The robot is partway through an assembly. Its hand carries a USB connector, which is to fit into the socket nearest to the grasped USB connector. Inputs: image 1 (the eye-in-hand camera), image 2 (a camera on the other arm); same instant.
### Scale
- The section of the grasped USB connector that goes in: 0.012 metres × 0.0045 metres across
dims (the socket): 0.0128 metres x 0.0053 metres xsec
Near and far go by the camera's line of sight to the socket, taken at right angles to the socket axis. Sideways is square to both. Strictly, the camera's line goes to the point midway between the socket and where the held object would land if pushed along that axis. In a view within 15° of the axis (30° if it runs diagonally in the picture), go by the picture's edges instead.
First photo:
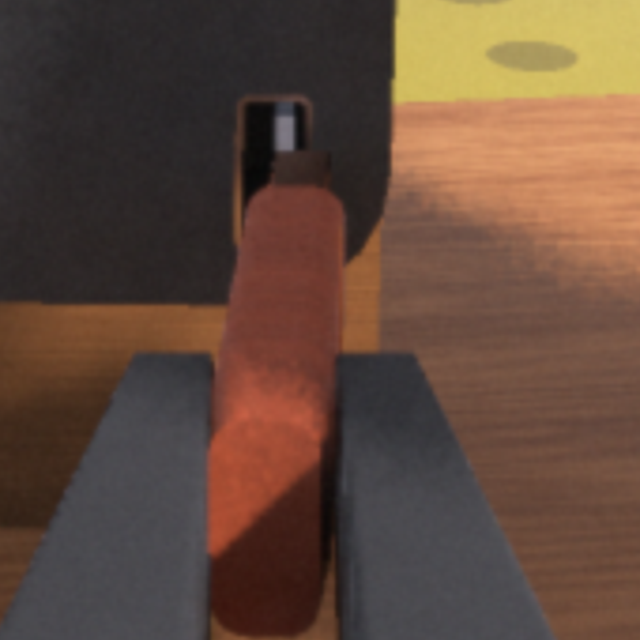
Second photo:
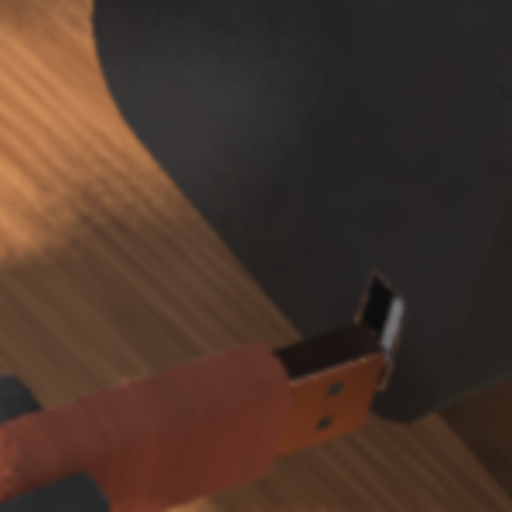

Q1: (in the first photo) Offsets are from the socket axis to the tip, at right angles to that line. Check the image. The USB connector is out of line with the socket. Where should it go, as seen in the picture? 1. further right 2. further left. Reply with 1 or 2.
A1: 2

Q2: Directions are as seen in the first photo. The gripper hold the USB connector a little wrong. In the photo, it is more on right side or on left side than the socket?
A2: Right side

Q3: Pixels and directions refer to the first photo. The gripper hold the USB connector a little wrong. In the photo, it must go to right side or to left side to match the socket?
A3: Left side

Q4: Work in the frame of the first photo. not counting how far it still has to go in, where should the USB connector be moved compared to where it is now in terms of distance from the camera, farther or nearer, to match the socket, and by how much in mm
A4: nearer, 3 mm

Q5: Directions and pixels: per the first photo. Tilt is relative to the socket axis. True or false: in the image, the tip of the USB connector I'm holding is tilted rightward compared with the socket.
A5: True

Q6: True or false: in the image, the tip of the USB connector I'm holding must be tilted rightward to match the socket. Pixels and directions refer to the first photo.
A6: False

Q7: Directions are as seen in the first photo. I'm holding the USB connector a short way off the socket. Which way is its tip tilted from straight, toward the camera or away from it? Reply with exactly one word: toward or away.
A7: away

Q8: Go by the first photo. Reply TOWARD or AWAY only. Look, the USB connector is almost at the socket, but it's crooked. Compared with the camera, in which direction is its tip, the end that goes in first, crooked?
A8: AWAY
